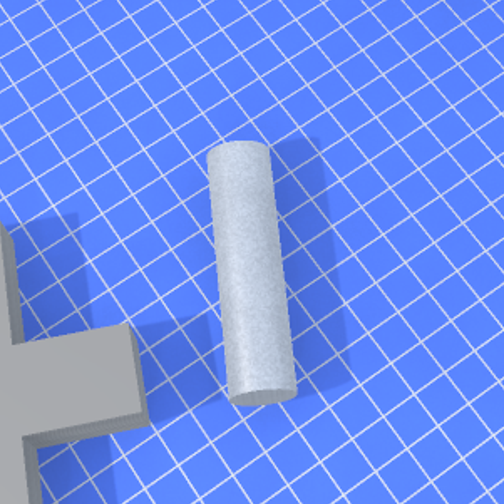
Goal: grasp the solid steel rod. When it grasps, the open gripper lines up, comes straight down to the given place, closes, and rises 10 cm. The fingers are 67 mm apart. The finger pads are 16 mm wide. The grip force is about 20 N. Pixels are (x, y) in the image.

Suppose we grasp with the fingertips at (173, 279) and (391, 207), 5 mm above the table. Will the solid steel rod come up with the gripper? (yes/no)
yes
